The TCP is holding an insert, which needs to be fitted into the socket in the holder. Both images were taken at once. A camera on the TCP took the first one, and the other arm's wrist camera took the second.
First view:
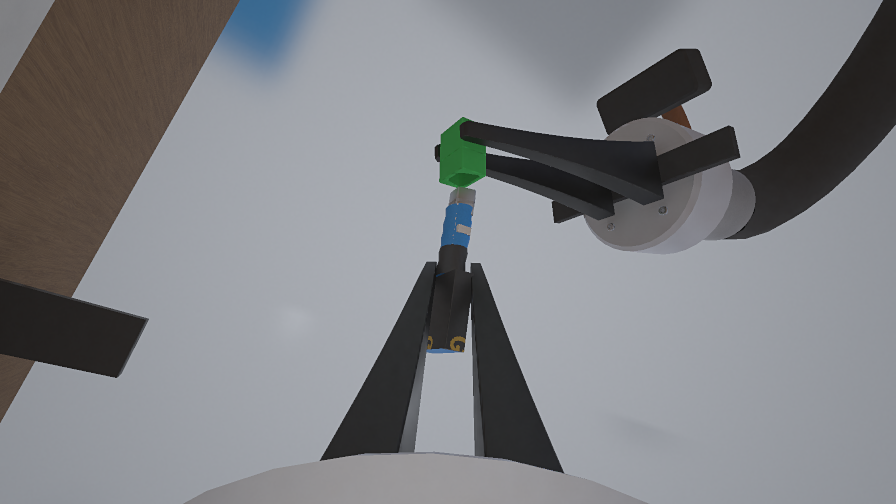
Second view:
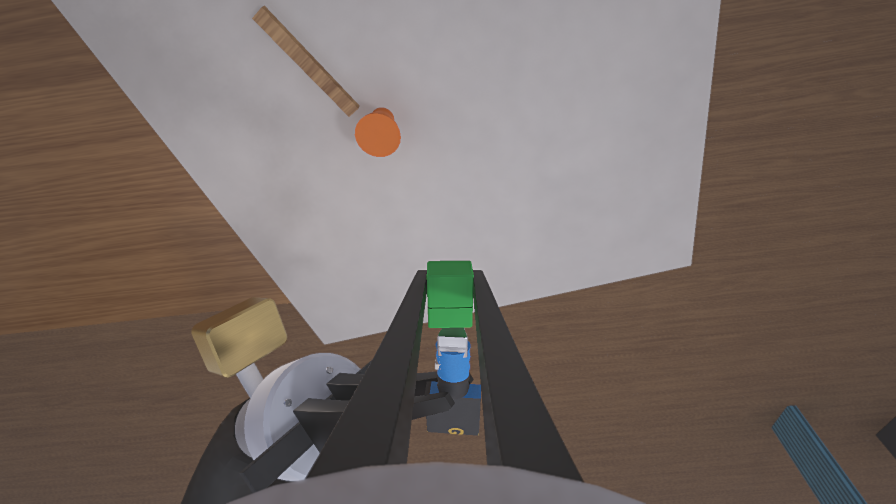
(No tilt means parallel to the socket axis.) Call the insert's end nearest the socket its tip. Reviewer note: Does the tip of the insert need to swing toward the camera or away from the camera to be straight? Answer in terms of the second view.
The tip needs to swing 8° away from the camera.
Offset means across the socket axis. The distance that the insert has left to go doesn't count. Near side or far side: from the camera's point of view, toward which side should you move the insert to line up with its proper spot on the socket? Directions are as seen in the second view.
Far side
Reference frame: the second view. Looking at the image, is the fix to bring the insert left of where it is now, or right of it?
The fix is to bring it left.
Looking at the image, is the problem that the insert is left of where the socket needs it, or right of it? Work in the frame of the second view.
It's right of it.
